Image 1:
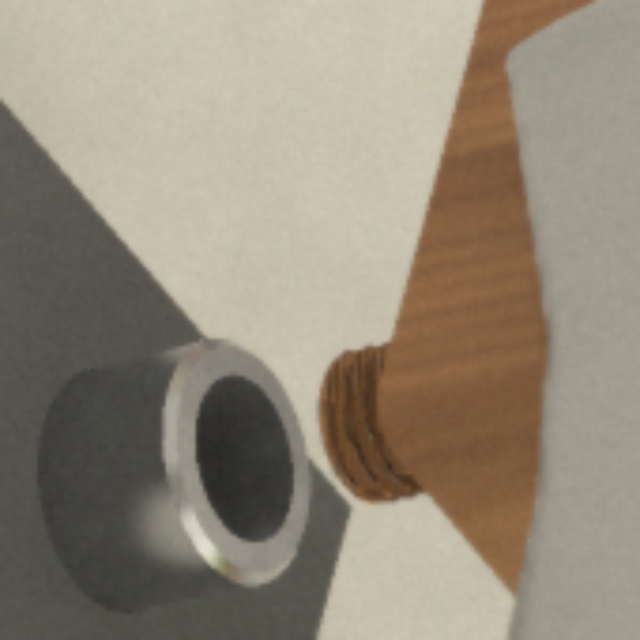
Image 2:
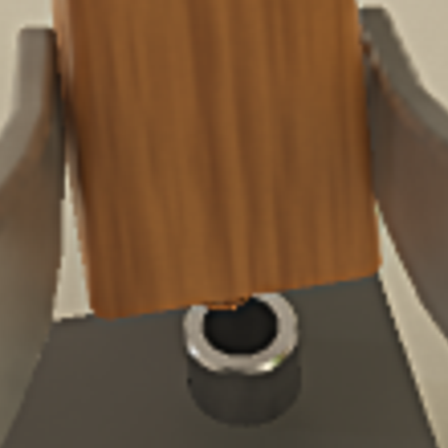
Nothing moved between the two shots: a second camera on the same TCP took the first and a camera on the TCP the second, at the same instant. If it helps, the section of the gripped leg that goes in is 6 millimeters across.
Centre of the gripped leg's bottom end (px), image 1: (359, 428)
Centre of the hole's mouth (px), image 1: (245, 458)
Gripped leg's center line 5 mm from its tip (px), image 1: (465, 403)
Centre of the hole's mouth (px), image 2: (240, 325)
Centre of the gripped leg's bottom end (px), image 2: (220, 283)
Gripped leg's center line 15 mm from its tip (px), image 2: (209, 151)
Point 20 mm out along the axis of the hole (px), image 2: (226, 154)
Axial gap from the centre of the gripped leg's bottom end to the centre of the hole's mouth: 7 mm
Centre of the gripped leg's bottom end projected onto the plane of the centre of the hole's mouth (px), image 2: (225, 341)
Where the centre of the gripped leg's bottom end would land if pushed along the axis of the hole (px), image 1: (215, 463)
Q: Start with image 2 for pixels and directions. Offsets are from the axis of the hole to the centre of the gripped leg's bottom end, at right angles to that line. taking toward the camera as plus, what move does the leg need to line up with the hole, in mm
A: -2 mm
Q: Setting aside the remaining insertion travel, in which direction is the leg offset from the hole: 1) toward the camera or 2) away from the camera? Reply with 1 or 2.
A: 1
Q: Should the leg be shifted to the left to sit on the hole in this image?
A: No
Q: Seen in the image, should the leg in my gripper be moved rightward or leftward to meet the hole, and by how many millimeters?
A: Rightward, 1 mm
